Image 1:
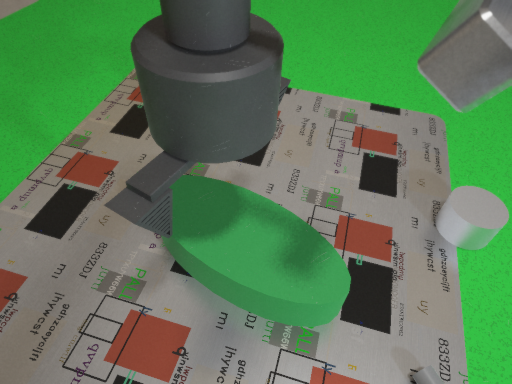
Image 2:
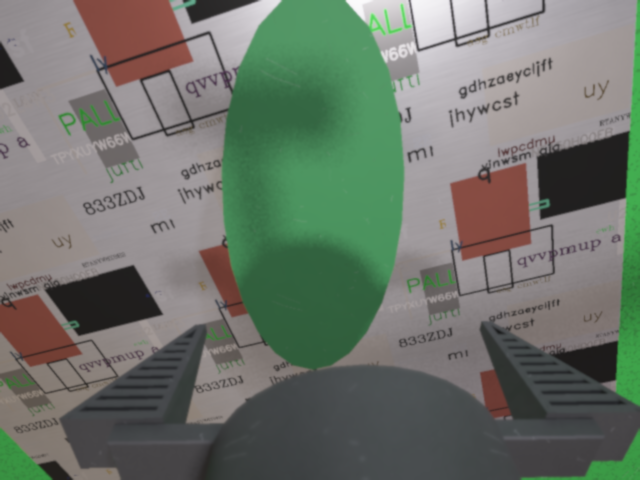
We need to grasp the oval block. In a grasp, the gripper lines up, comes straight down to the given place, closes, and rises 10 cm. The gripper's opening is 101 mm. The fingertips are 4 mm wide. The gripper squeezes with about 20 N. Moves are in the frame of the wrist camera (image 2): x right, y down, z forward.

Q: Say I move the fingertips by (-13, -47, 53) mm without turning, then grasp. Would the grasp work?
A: Yes

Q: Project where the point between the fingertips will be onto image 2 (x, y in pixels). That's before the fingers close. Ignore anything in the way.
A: (310, 209)

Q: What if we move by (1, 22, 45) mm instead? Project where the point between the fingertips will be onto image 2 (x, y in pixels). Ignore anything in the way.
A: (340, 355)

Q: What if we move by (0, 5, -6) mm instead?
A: (344, 345)
